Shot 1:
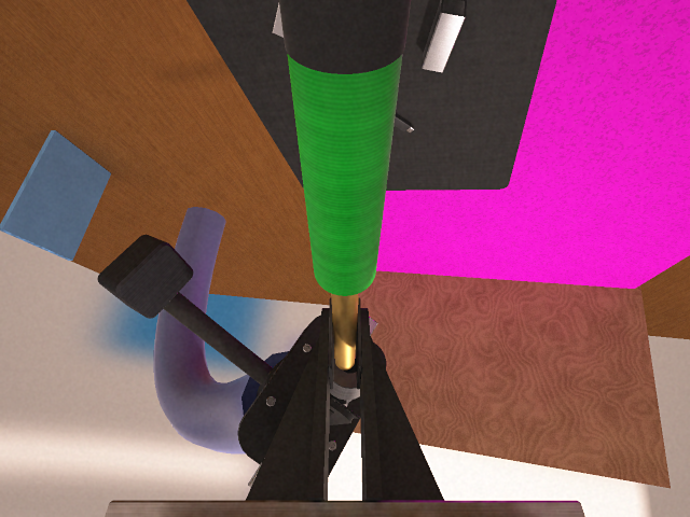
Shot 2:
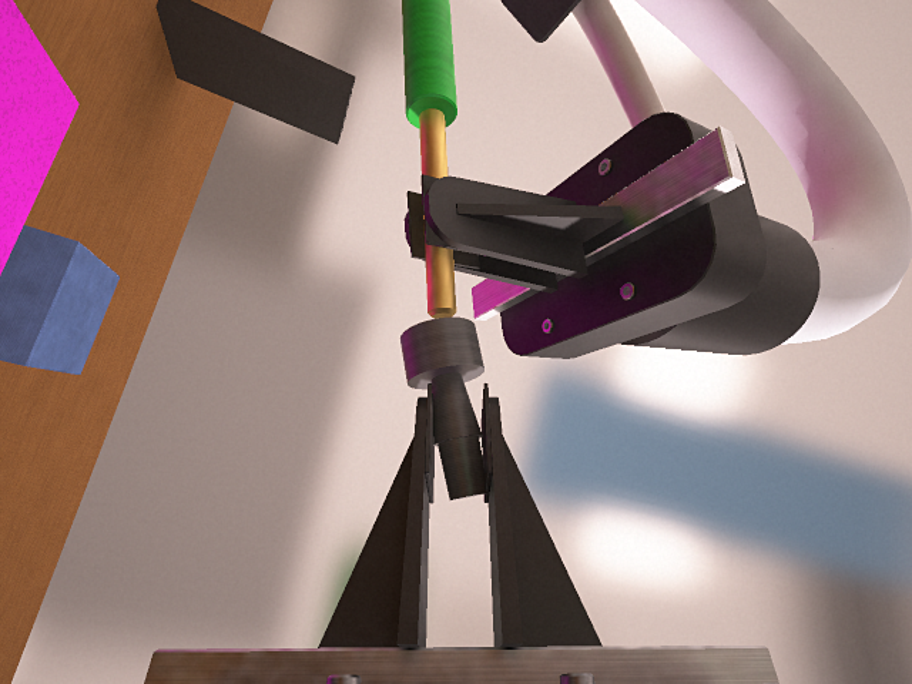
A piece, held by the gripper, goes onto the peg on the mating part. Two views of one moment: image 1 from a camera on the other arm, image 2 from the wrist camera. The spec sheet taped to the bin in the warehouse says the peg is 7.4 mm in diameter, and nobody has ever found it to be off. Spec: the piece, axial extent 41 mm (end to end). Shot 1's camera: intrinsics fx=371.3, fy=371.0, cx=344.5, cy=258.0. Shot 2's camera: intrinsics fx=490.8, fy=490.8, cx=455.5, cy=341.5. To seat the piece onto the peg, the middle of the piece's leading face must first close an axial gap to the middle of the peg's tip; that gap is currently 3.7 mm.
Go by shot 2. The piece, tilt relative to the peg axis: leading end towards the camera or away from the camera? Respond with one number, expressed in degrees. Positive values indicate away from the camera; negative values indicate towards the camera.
3

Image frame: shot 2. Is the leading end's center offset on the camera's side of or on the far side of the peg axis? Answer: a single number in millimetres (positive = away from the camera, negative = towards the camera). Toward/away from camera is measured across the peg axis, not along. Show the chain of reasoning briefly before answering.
Shot 2: leading end at (437, 332), peg at (442, 316)
Shot 1: leading end at (349, 363), peg at (344, 361)
Let g be the gap along the axis, d the offset away from shot 2's camera, and s the offset to the right in shot 2
s ≈ -1.4 mm
In shot 2 it looks 3.9 mm out along the axis: 0.95 g + 0.32 d = 3.9
In shot 1 it looks 1.9 mm across the axis (right is positive): 0.87 d - 0.5 s = 1.9
Solving: g = 3.6 mm, d = 1.4 mm
So: 1.4

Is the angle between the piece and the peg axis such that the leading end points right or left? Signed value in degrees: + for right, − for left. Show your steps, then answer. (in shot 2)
Leading end at (437, 332)
30 mm back along its center line: (460, 450)
If it were straight, that would be at (443, 453)
The difference has a component of 16.6 px right
At about 4.24 px/mm, that's 16.6 / 4.24 = 3.9 mm
Its rear end leans asin(3.9 / 30) = 7° that way, so its leading end points left
So: -7
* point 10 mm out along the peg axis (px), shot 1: (344, 370)
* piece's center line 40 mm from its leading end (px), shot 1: (339, 400)
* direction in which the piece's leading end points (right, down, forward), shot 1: [0.12, -0.65, -0.75]
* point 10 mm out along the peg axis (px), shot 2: (444, 354)
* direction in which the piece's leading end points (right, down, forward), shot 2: [-0.19, -0.93, 0.32]
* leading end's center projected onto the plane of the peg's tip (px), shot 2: (437, 318)
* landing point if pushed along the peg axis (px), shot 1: (350, 360)
